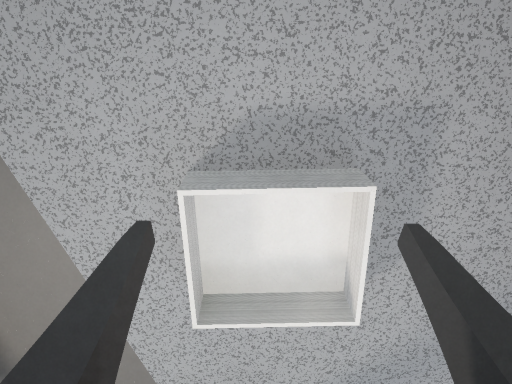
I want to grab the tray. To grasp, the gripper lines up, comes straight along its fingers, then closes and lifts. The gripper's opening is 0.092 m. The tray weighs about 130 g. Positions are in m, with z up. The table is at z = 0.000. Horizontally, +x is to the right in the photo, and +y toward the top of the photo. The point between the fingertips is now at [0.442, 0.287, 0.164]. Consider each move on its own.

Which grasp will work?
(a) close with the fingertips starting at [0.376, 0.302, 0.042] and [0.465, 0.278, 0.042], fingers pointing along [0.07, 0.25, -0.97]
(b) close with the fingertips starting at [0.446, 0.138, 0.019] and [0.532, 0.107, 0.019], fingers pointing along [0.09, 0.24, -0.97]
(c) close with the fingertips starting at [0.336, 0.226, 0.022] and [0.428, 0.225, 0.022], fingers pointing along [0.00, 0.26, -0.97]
(c)
